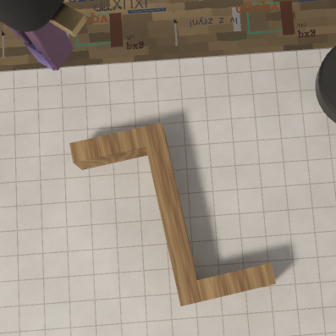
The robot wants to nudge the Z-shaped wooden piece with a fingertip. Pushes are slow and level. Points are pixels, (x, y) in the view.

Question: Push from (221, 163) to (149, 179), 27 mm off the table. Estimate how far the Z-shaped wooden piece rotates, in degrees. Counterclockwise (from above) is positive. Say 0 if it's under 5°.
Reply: 19
